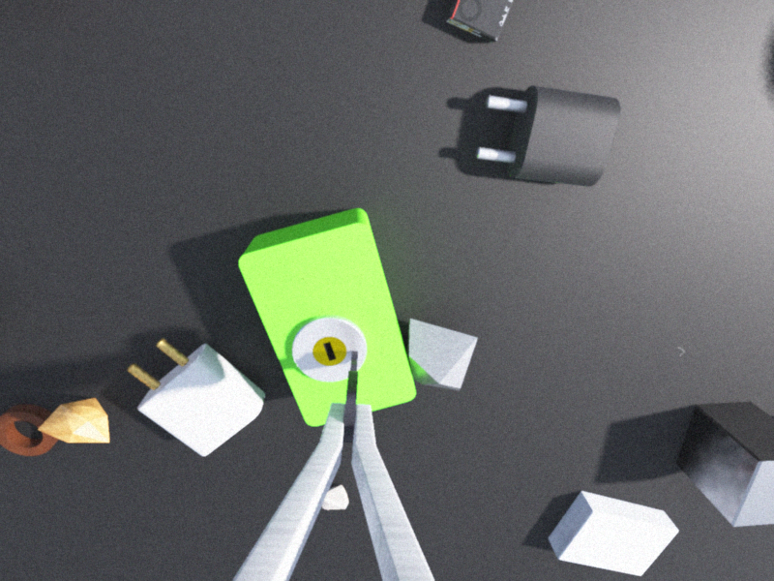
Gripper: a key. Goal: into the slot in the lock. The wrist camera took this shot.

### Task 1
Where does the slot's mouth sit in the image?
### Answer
[329, 351]

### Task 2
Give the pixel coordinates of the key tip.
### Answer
[354, 353]

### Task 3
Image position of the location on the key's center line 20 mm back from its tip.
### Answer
[352, 383]

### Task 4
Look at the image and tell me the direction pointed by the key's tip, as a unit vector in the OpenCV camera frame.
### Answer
[-0.03, -0.43, 0.90]

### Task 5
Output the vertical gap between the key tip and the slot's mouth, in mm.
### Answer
0.3

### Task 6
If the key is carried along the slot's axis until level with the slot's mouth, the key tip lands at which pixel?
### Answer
[354, 353]

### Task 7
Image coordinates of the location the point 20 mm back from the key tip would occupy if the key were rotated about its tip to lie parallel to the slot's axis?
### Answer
[355, 381]

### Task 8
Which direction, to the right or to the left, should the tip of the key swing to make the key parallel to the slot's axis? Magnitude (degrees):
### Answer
3° left

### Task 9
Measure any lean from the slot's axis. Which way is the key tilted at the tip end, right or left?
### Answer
Right

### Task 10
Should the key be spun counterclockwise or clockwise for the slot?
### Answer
Counterclockwise

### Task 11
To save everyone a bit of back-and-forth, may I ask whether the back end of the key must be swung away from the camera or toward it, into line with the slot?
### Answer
Toward

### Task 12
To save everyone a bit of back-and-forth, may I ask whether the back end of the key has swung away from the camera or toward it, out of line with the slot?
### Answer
Away

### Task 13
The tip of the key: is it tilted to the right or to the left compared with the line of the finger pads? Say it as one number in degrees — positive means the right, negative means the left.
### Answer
0

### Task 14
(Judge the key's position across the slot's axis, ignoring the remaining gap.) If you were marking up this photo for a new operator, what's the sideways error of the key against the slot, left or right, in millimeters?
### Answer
Right, 10.5 mm
